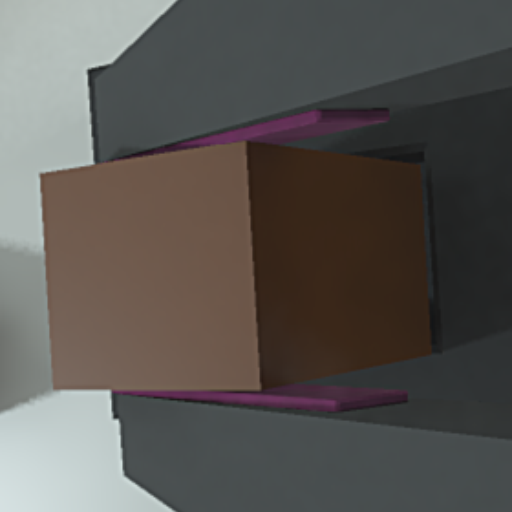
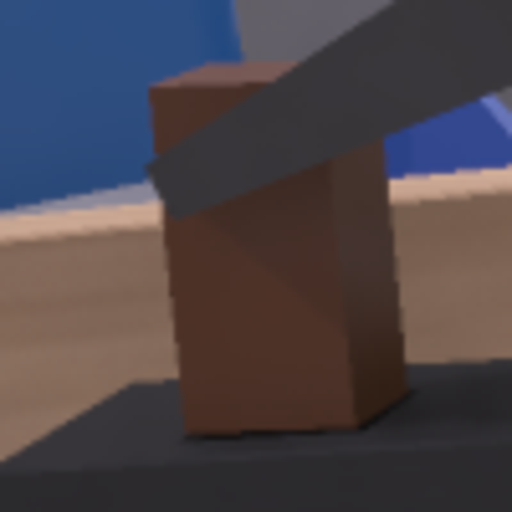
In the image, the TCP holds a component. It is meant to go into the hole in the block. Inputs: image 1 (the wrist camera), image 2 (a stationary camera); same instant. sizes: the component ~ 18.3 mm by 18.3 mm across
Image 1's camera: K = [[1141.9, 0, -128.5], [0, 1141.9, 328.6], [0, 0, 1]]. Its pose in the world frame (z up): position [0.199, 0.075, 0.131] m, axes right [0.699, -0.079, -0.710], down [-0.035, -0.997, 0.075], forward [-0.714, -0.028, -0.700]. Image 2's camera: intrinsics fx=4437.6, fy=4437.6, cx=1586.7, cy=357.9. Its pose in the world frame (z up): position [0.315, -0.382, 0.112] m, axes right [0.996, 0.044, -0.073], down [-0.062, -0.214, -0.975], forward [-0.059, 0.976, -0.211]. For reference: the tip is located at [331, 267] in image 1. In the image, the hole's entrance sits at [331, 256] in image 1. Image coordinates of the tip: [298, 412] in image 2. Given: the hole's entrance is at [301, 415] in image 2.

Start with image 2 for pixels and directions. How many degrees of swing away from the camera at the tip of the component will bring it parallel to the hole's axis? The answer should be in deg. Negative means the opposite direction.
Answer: 1
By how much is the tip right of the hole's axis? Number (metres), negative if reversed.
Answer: -0.0002
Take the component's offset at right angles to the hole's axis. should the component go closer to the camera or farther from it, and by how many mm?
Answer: farther from the camera, 1.1 mm
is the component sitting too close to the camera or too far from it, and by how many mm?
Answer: too close to the camera, 1.1 mm
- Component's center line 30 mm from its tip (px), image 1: [184, 272]
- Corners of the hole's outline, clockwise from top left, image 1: [239, 176], [421, 151], [433, 345], [251, 349]
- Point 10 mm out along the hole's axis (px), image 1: [286, 259]
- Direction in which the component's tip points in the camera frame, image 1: [0.69, -0.05, 0.72]
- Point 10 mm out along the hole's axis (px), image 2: [288, 324]
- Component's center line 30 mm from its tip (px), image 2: [270, 134]
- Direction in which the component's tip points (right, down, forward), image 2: [0.04, 0.98, 0.19]
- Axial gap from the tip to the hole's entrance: 0.0006 m
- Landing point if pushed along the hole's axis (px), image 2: [299, 417]
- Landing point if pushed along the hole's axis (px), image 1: [333, 266]
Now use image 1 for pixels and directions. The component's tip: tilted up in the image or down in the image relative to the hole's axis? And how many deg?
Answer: Down, 1 degree
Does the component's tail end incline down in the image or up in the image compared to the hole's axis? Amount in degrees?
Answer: Up, 1 degree
